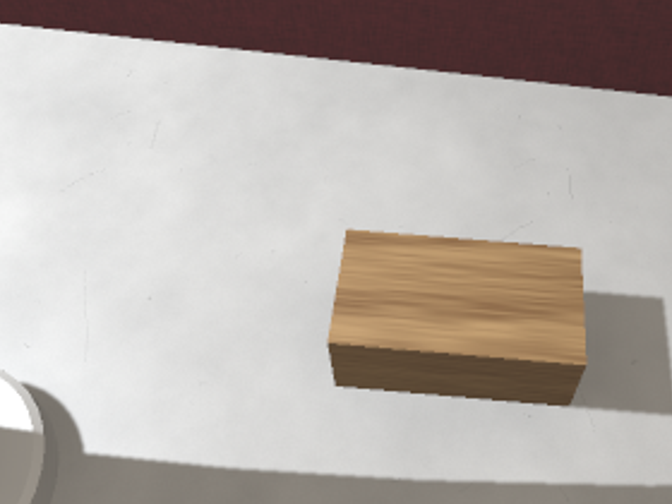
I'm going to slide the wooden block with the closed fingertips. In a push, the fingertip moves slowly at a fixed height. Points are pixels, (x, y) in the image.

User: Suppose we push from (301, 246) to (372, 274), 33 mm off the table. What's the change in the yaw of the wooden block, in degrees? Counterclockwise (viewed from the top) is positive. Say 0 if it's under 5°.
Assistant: 0
